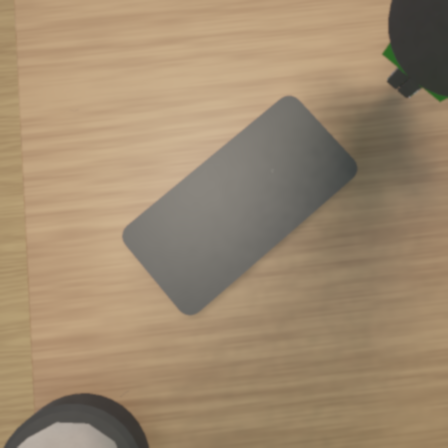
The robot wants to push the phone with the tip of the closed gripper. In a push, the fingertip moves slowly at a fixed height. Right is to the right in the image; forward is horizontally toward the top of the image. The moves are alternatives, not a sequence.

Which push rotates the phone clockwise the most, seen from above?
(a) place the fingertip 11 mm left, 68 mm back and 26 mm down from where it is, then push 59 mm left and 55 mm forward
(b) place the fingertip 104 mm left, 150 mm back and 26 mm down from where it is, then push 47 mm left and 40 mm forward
(b)
